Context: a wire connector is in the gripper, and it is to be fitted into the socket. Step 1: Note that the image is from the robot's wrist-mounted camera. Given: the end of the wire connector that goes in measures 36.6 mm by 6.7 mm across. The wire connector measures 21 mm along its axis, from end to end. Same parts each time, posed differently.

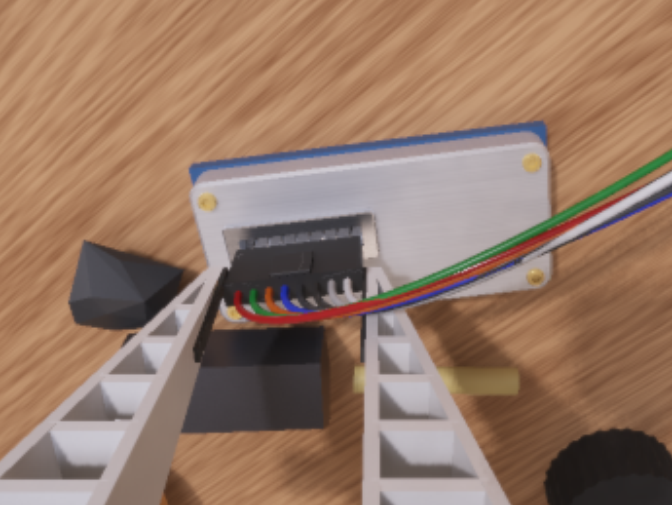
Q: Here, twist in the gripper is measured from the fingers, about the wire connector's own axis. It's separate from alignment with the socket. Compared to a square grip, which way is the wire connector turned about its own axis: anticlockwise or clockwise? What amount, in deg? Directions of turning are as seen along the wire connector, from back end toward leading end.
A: 8° anticlockwise
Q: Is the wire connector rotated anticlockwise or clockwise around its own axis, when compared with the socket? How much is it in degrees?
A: 0°
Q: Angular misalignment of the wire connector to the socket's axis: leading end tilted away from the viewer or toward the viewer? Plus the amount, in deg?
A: 0°
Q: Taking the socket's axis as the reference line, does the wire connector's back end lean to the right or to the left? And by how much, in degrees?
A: 0°
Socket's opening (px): (301, 243)
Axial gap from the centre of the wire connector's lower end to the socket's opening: 5.7 mm

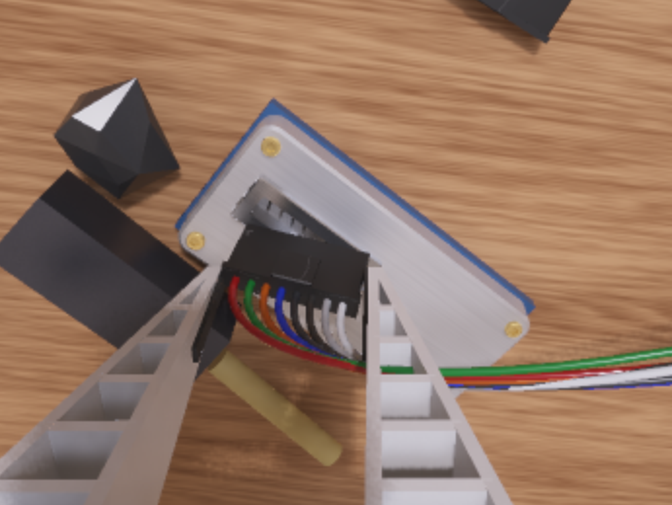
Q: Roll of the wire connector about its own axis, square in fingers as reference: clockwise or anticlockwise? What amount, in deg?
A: 10° clockwise
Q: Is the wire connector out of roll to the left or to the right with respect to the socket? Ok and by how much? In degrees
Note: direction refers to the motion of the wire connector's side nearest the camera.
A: 29° left
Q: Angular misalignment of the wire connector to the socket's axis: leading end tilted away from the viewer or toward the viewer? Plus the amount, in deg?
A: 12° toward
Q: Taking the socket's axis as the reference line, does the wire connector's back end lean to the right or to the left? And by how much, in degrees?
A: 7° left
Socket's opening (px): (308, 242)
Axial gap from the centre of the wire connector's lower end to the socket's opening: 3.0 mm
